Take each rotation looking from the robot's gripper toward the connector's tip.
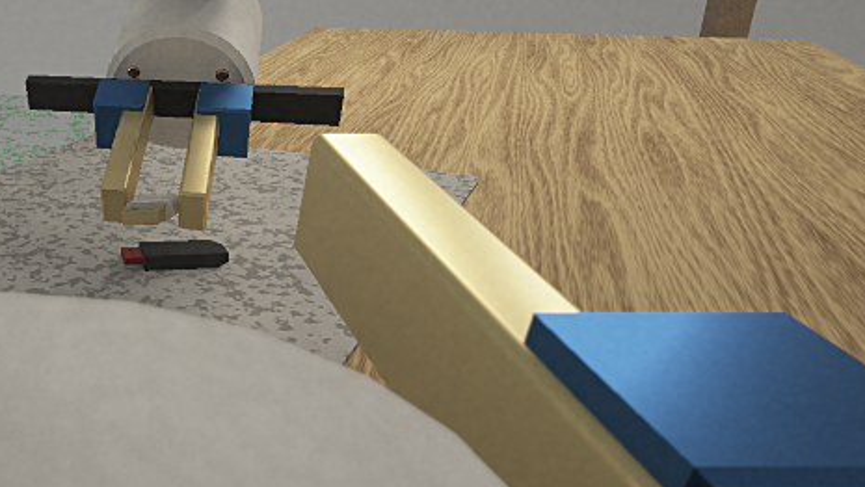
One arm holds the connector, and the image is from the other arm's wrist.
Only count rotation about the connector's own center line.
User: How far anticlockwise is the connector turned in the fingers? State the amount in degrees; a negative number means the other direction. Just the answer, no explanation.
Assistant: -8
